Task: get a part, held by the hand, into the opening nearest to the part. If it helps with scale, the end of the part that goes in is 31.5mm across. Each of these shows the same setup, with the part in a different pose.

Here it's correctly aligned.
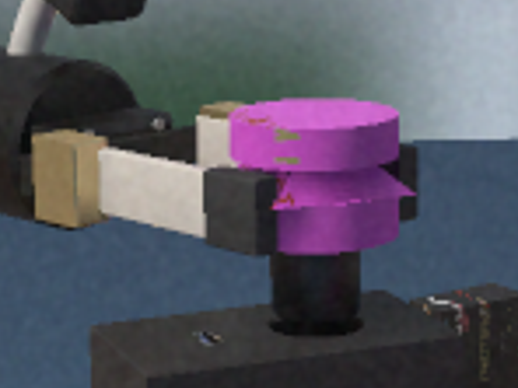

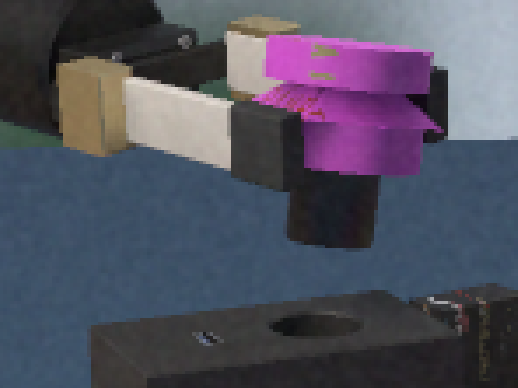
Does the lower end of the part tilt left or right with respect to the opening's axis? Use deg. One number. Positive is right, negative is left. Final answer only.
-7
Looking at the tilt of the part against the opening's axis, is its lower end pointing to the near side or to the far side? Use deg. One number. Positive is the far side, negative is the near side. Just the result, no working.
-6
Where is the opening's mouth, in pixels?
(316, 324)

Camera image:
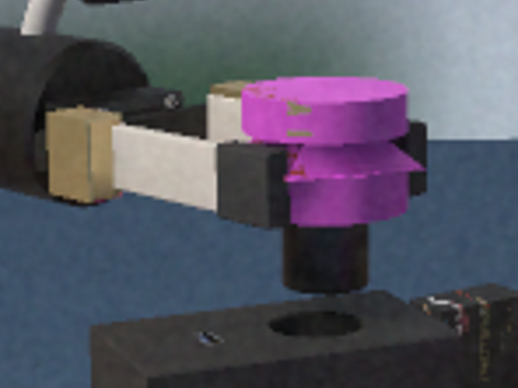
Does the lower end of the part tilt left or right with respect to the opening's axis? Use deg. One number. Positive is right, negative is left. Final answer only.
0
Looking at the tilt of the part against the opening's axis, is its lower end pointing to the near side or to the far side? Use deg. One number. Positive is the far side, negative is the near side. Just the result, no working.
-1
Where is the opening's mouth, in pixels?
(316, 324)

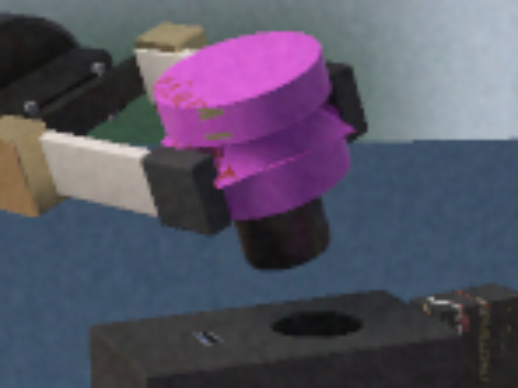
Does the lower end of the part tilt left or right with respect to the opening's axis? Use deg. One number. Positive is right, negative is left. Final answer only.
14
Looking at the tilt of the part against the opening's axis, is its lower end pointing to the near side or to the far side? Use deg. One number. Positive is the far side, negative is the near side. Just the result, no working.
13
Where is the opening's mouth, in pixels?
(316, 324)

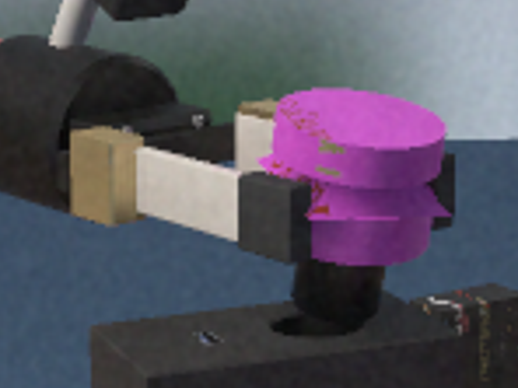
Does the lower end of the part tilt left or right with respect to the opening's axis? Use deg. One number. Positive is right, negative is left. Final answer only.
-8
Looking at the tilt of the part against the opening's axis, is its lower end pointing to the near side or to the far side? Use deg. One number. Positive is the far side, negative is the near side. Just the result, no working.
9
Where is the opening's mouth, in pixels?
(316, 324)

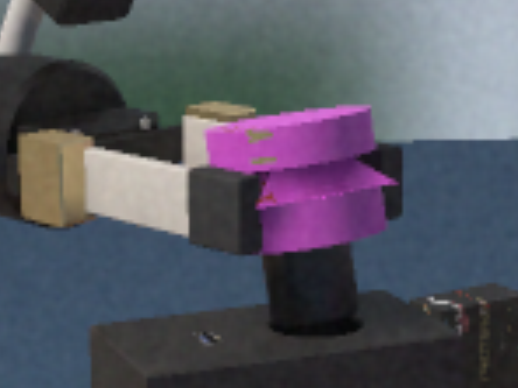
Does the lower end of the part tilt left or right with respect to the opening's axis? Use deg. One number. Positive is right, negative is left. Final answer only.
7
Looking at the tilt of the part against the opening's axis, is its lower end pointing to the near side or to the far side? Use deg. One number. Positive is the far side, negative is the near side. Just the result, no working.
-6
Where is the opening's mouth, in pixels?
(316, 324)

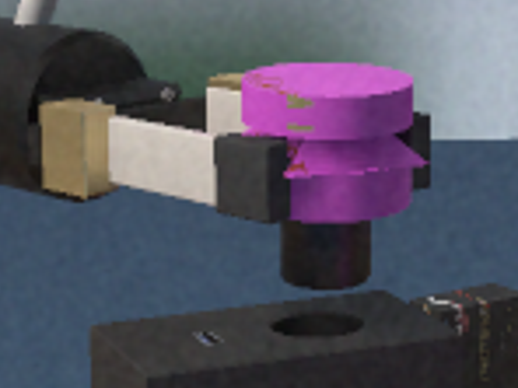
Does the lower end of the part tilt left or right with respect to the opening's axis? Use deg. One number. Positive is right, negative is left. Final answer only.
-1
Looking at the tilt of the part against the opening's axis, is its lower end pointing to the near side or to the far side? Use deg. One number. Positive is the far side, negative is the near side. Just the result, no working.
2
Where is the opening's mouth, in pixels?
(316, 324)

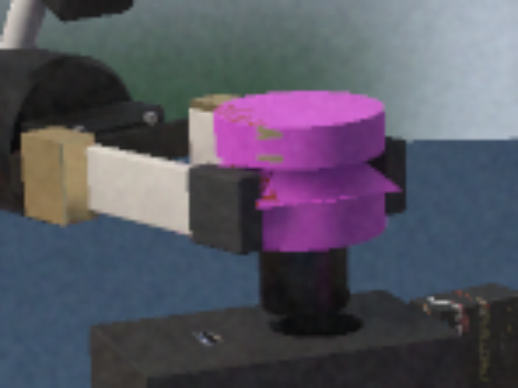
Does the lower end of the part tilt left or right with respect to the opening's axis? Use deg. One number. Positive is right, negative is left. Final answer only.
1
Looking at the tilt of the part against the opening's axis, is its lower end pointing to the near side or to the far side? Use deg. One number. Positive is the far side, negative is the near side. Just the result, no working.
2
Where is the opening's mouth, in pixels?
(316, 324)
